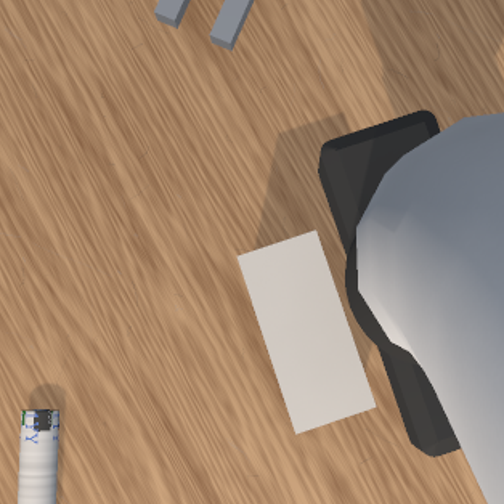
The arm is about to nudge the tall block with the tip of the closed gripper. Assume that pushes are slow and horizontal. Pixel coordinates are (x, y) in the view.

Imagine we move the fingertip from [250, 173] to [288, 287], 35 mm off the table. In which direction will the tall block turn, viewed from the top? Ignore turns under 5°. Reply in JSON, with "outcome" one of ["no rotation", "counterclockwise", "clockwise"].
{"outcome": "no rotation"}

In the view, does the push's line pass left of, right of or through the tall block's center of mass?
Through it

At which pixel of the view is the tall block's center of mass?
[304, 334]
